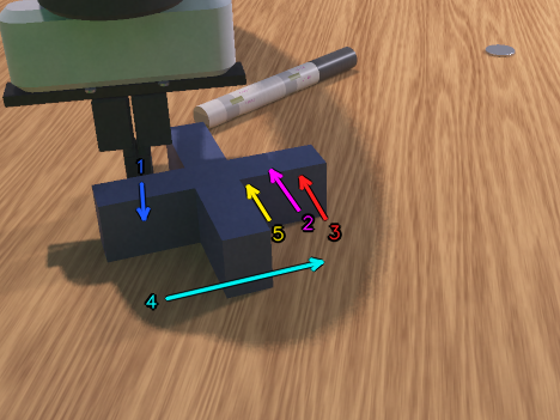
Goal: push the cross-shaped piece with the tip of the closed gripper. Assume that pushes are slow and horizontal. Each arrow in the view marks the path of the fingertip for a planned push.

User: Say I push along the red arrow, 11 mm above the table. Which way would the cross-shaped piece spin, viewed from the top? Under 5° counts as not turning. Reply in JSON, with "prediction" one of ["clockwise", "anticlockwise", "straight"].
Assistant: {"prediction": "anticlockwise"}
